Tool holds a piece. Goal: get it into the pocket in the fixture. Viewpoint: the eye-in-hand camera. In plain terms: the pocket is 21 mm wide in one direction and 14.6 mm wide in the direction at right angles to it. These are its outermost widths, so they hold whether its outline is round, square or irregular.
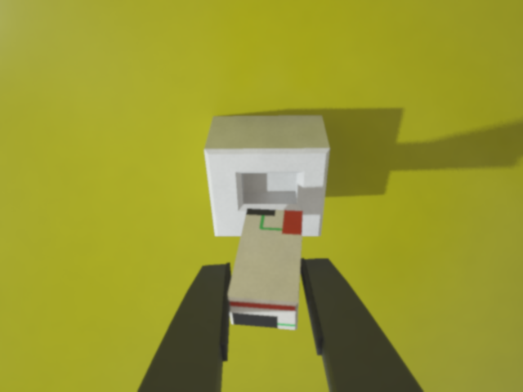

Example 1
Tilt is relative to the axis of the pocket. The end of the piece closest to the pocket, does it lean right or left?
It leans right.
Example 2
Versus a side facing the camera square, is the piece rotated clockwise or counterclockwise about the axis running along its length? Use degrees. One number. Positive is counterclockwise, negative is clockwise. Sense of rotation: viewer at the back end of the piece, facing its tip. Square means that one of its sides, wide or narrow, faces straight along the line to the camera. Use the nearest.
6
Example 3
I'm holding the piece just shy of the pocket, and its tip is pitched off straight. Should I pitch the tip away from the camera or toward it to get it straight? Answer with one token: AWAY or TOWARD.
AWAY
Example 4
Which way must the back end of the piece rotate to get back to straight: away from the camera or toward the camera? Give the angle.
Toward the camera, 2°
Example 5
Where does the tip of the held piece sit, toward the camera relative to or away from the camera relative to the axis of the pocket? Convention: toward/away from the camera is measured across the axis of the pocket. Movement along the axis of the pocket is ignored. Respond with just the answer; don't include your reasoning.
away
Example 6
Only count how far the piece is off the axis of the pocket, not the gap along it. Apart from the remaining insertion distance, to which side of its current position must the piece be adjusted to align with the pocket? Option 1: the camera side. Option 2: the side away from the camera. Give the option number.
1
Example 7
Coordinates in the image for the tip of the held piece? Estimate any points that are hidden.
(275, 221)
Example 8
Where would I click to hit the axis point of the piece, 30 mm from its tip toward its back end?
(266, 290)
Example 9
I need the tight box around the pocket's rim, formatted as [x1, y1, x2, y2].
[240, 176, 298, 207]
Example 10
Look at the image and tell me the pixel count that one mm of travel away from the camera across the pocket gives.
2.1
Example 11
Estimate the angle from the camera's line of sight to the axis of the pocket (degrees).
37°
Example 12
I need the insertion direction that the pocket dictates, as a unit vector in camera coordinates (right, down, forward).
[0.02, -0.61, 0.79]
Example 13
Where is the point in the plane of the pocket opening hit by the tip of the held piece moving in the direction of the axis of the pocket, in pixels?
(275, 203)
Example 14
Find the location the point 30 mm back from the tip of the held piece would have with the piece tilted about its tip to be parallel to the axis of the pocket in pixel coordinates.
(276, 288)
